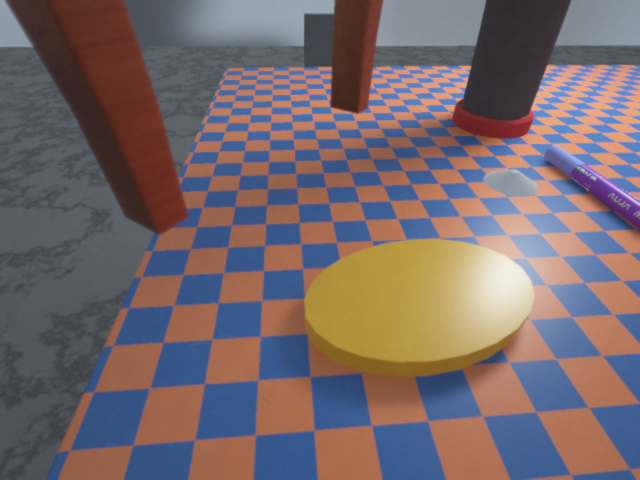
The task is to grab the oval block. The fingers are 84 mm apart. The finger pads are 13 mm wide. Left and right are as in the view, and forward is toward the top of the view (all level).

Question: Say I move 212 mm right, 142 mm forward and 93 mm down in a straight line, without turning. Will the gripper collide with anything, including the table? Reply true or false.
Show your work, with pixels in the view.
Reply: Path of the gripper's tip: (277, 147) to (567, 183)
Height above the table: 117 mm to 24 mm
Nothing is in the way.
Answer: false
